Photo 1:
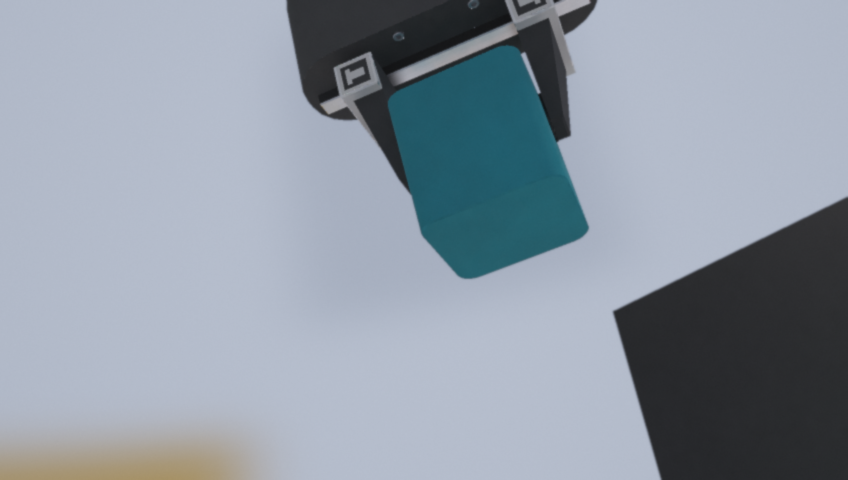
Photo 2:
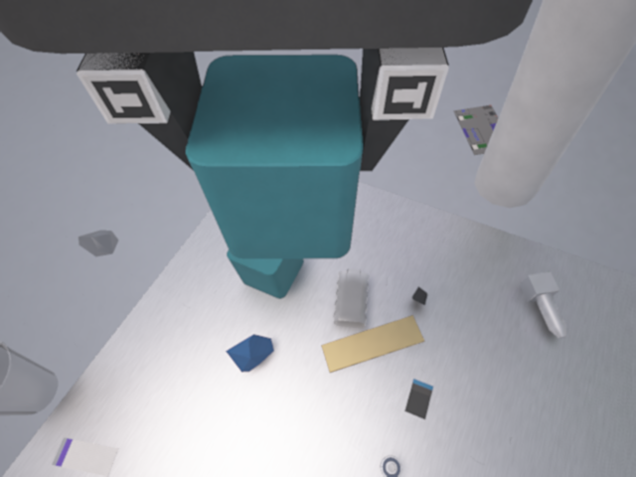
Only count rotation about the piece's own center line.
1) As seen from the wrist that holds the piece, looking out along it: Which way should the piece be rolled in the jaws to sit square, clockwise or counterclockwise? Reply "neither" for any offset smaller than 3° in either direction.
neither

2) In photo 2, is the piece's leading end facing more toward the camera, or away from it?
away
